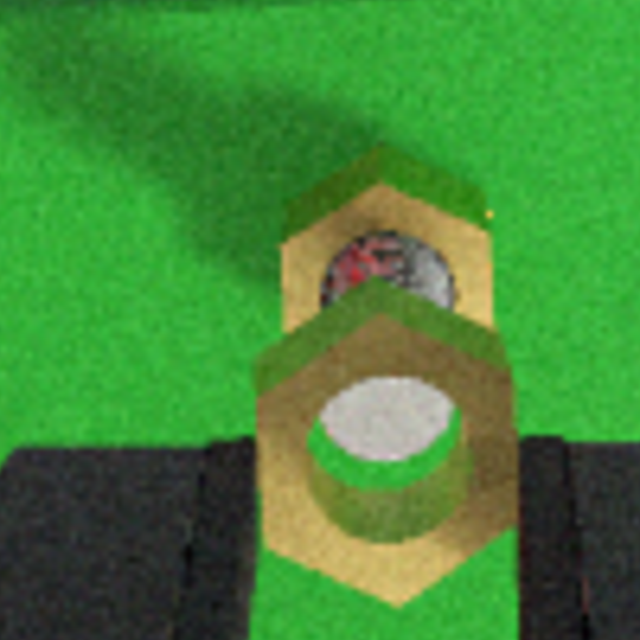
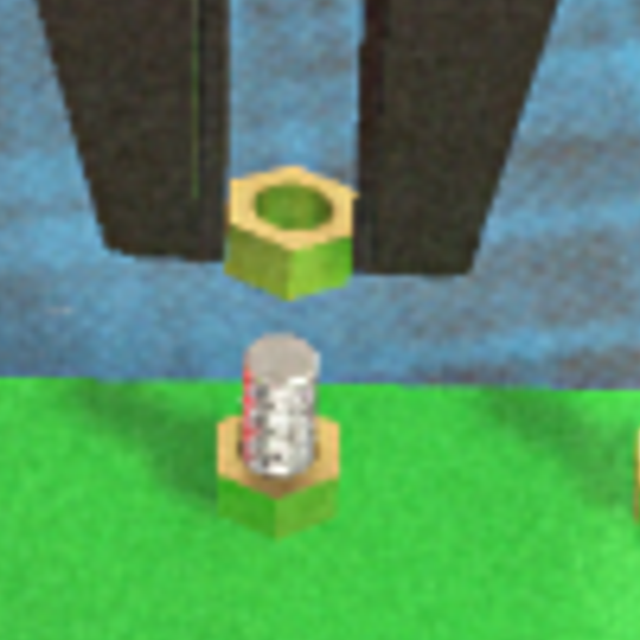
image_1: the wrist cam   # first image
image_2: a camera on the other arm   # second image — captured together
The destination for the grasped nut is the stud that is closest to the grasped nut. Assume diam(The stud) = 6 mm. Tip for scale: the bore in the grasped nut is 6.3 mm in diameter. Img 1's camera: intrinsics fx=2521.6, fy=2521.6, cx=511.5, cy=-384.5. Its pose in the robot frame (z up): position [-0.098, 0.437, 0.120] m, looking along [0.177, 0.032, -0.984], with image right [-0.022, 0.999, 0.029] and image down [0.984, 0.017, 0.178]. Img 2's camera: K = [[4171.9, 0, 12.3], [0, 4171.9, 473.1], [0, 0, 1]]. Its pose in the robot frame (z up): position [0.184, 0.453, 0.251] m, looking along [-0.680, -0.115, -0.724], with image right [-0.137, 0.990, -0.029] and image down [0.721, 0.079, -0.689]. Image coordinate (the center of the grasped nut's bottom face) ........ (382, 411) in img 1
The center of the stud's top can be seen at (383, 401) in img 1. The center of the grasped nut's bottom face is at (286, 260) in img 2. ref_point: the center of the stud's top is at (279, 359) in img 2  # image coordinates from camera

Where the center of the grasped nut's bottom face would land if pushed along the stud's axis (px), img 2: (284, 328)

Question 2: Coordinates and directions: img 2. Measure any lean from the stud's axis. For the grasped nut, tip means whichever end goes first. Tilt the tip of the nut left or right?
Right

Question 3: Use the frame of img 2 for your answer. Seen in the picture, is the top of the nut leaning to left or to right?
right
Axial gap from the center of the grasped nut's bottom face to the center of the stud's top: 7 mm
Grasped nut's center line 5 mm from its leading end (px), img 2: (293, 208)
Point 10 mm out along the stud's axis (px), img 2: (282, 266)
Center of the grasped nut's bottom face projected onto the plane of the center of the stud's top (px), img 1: (386, 326)

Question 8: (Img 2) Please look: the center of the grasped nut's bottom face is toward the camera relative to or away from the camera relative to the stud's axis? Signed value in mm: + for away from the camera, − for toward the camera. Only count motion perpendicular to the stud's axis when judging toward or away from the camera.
+3
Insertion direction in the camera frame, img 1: [-0.03, -0.18, 0.98]

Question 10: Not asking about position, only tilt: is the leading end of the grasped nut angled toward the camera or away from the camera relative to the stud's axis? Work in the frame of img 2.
Toward

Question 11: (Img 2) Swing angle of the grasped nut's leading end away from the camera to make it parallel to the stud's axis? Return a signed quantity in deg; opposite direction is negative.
+8
